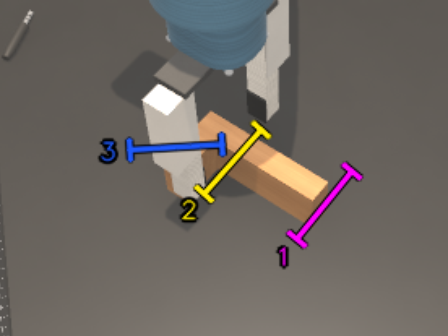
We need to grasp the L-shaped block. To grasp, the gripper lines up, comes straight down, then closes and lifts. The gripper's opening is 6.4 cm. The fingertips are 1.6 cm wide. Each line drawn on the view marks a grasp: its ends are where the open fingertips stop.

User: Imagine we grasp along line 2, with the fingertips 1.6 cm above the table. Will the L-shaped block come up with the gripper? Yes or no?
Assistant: Yes
